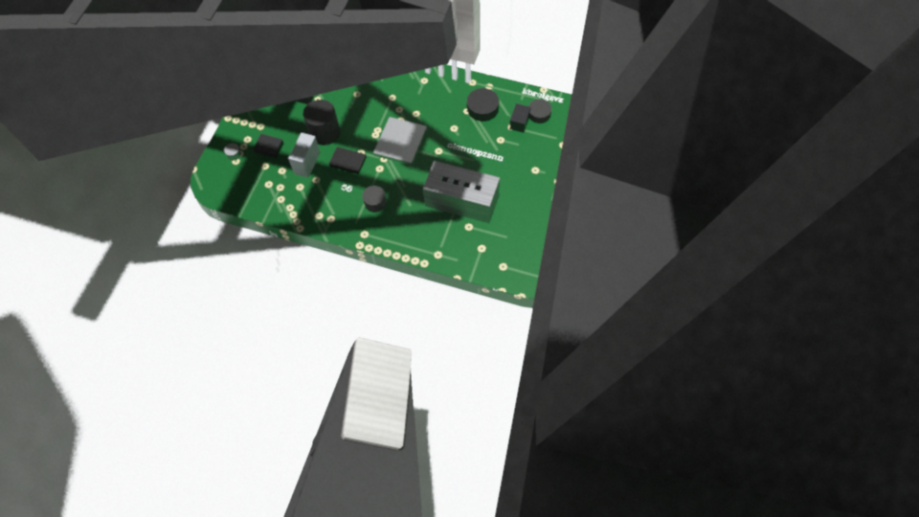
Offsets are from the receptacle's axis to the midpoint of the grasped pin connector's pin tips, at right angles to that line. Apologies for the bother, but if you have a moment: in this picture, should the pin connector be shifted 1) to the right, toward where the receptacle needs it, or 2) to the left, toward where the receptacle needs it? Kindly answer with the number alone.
1

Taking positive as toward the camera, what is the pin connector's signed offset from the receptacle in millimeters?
-1.1 mm

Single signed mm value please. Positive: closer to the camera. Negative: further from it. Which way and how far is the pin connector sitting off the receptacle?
-1.1
